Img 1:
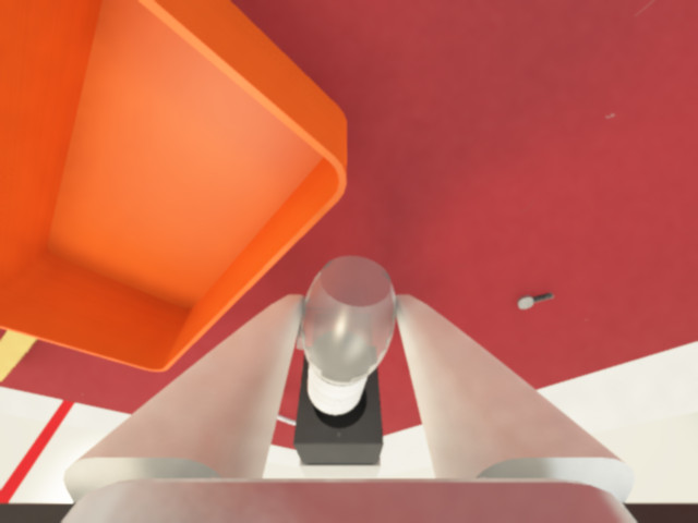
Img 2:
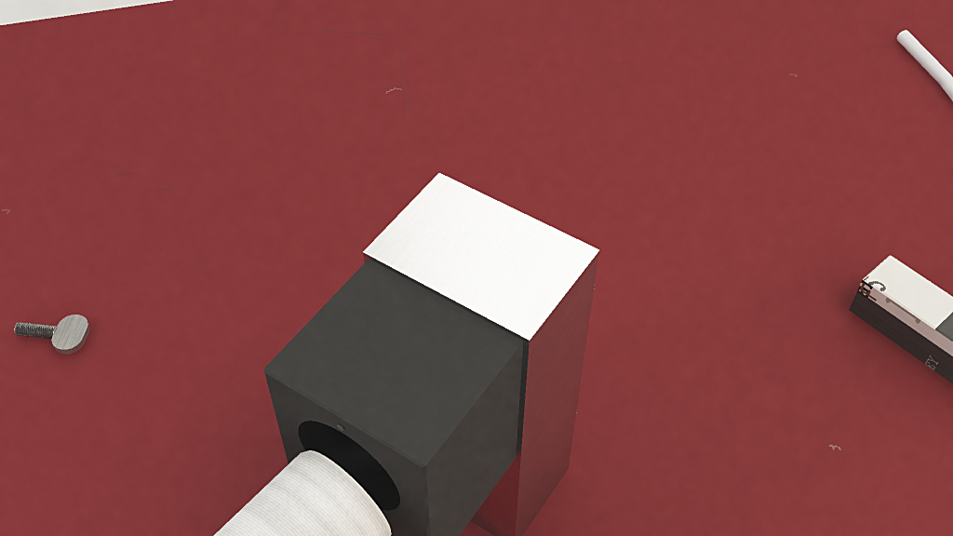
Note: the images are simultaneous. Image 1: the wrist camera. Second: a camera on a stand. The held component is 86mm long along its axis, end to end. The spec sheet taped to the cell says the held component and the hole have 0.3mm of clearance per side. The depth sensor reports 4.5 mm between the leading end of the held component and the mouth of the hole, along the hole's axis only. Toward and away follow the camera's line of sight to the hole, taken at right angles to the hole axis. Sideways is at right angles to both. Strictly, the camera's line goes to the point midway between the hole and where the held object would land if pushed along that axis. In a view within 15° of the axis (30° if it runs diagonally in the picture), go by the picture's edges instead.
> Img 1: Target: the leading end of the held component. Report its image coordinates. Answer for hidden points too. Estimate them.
[334, 386]
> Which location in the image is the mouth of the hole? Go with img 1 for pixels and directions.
[339, 398]
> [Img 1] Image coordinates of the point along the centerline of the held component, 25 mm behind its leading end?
[339, 364]
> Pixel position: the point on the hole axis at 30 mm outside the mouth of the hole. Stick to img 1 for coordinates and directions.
[338, 374]
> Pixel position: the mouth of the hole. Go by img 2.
[348, 466]
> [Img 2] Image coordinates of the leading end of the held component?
[347, 494]
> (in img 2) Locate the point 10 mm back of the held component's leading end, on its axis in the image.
[317, 524]
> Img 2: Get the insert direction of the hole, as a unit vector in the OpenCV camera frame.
[0.55, -0.64, 0.54]
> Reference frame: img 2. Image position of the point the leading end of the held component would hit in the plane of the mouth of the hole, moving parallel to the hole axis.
[359, 480]
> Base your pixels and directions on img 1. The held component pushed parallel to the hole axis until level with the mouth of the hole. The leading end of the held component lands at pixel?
[335, 390]
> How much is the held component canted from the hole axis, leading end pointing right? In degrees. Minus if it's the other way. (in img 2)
+6
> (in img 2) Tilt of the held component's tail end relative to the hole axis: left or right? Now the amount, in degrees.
6 deg left
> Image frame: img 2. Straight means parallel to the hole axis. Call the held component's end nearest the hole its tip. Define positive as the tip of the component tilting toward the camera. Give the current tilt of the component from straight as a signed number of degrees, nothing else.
5
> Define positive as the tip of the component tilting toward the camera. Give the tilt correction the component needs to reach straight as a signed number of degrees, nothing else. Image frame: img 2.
-5
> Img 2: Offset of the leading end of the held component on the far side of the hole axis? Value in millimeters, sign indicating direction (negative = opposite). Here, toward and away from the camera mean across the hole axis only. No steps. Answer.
+3
